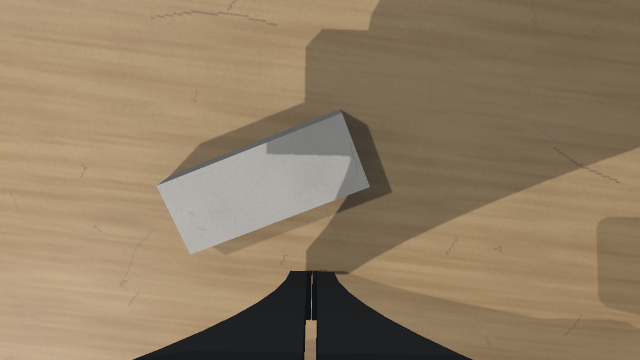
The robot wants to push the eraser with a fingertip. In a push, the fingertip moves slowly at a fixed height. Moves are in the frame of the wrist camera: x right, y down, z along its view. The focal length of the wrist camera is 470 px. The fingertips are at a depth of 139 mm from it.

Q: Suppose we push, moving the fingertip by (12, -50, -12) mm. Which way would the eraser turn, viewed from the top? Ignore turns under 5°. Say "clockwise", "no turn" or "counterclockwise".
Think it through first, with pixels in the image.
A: The push goes from (311, 281) to (354, 104).
In the image, it goes mostly up.
The center of mass is at (265, 181).
The push's line passes right of the center of mass.
Pushing up, right of the center of mass, turns it counterclockwise.
Answer: counterclockwise
